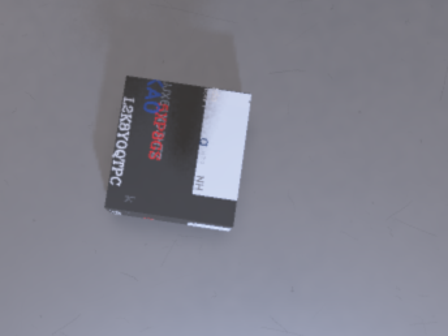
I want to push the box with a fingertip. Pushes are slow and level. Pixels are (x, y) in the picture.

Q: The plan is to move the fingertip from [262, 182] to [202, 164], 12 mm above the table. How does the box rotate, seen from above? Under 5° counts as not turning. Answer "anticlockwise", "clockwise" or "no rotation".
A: no rotation

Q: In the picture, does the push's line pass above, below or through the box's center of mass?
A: Through it

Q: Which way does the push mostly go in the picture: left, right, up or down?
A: left
